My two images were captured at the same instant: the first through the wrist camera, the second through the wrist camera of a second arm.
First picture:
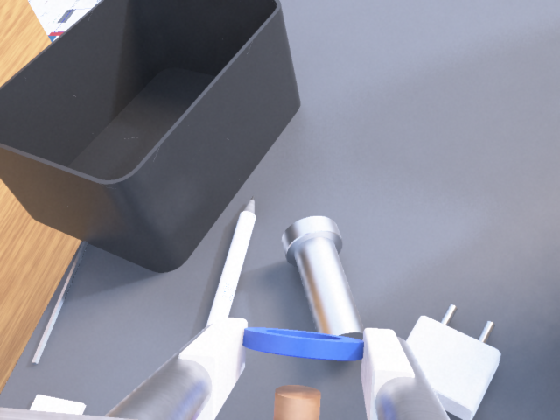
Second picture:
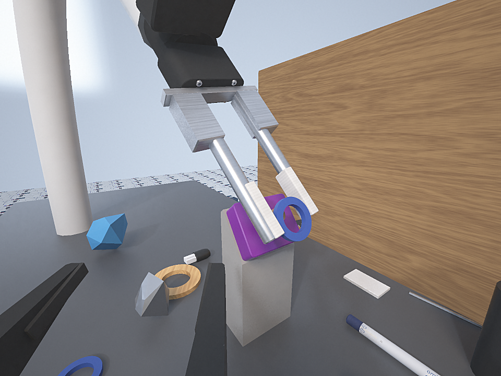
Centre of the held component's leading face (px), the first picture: [302, 351]
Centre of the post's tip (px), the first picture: [297, 391]
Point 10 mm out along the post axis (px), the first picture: [300, 352]
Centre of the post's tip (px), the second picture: [279, 214]
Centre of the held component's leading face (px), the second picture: [290, 219]
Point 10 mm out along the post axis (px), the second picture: [286, 209]
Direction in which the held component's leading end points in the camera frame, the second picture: [-0.49, 0.29, 0.82]
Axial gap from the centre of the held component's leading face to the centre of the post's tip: 8 mm
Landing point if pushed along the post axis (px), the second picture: [284, 222]
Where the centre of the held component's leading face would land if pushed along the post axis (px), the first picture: [300, 383]
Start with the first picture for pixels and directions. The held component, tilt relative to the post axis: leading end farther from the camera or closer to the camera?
Closer
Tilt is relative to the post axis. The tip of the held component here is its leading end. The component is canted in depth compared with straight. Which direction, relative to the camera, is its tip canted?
Toward the camera
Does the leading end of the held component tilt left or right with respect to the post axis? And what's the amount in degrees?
2.5 degrees left
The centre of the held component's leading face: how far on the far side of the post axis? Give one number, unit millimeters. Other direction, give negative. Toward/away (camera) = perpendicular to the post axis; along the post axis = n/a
8
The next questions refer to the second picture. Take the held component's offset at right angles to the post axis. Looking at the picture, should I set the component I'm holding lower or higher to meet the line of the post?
higher
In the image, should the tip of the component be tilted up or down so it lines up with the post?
down
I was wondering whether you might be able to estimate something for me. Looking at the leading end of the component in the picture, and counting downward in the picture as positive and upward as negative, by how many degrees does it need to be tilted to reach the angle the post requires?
+8.3°
